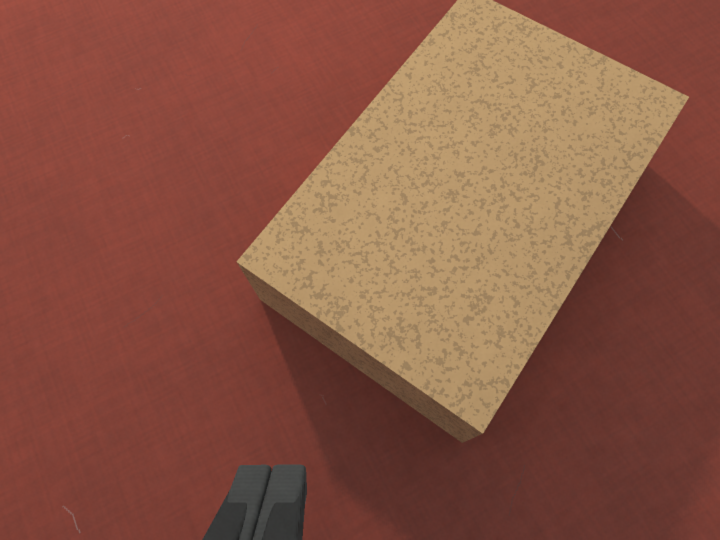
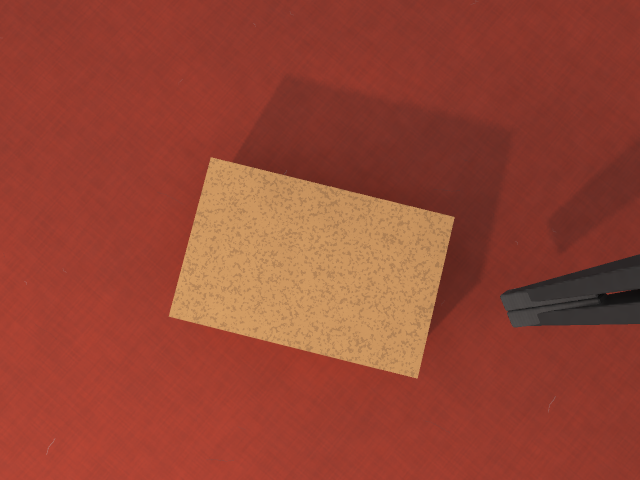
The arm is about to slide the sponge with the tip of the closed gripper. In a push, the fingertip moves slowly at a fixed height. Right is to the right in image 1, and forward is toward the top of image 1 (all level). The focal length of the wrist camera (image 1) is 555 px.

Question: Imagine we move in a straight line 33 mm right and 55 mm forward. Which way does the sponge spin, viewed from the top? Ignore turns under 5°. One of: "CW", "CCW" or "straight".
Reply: straight

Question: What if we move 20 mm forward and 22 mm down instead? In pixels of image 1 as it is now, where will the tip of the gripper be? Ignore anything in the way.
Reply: (290, 401)

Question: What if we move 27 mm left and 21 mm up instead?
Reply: (112, 478)

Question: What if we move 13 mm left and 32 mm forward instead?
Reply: (227, 337)
